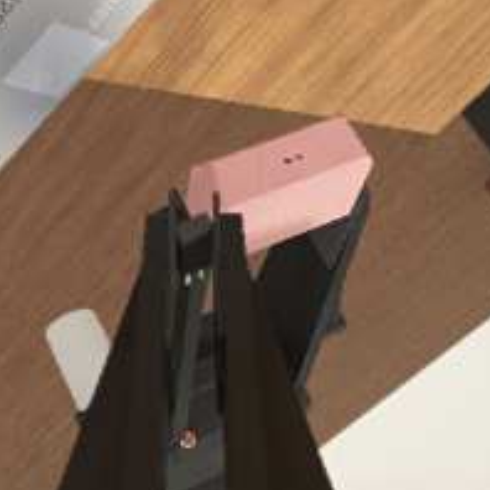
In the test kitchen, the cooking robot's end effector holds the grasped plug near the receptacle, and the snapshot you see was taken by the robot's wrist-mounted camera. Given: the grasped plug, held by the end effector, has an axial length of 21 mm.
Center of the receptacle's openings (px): x=293, y=158
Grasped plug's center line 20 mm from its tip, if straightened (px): x=204, y=224
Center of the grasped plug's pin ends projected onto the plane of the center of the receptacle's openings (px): x=193, y=283
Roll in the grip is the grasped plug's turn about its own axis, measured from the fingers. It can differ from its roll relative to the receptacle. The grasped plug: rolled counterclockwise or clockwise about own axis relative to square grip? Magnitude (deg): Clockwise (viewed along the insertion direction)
Unclear from this view: probably between 16° counterclockwise and 56° counterclockwise. A closer look or another angle would help.
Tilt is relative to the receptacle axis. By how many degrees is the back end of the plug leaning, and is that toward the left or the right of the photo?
4°, toward the left.
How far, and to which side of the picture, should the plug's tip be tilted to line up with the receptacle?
4° to the left
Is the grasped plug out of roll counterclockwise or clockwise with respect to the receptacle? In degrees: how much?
Hard to tell from this view: probably between 31° clockwise and 9° counterclockwise. A closer look or another angle would help.
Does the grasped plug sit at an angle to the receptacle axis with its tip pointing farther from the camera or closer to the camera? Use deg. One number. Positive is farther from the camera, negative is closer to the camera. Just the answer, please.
4
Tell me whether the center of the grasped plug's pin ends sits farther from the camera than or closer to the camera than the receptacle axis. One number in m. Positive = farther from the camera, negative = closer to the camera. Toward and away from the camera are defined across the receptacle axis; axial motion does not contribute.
-0.0326
